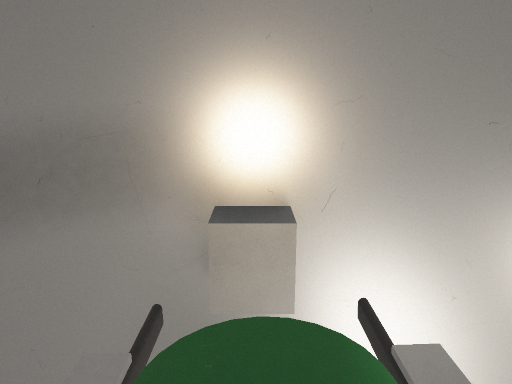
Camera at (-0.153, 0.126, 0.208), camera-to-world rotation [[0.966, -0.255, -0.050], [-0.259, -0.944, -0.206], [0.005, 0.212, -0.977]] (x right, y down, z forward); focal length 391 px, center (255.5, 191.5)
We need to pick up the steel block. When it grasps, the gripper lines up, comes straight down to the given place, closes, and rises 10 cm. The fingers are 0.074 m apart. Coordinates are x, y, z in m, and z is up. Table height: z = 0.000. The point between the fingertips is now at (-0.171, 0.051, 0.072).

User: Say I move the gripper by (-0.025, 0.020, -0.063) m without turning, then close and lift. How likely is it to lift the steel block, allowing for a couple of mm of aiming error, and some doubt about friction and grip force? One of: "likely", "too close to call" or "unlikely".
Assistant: unlikely
